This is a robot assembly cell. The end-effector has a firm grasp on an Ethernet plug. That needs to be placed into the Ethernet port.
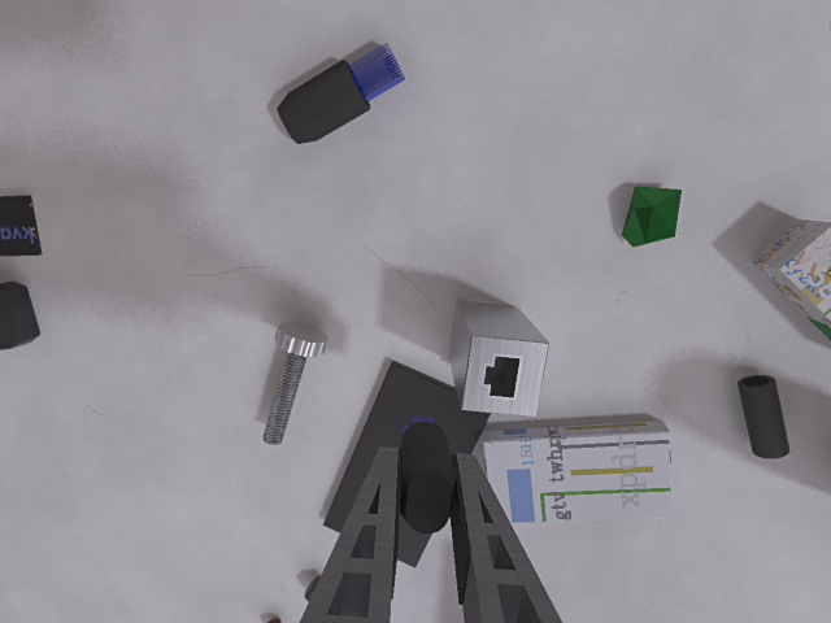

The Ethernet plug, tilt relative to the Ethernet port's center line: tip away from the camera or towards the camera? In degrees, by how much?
Away, 6.4°

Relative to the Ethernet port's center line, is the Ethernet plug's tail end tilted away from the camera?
No

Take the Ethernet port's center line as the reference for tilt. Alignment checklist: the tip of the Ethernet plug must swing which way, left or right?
right

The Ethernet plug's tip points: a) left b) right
a

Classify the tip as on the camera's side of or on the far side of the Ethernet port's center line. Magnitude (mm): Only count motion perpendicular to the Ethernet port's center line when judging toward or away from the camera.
Far side, 10.6 mm

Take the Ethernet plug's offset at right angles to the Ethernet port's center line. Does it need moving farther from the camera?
No.

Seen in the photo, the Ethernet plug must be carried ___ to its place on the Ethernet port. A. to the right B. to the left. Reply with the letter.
A

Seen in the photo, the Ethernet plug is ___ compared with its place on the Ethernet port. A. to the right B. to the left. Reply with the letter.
B

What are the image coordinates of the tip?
(420, 434)

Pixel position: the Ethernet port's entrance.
(504, 377)

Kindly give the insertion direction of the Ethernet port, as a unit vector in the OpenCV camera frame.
[-0.01, -0.23, 0.97]

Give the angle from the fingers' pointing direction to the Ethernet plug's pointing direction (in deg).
10.3°

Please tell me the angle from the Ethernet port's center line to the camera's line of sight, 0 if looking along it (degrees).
22.4°

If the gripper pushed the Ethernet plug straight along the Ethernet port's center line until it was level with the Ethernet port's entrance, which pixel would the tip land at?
(420, 431)

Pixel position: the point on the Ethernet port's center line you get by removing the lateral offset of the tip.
(506, 380)

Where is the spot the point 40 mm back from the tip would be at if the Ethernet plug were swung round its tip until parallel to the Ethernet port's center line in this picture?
(424, 515)

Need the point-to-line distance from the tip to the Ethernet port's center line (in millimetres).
29.9 mm
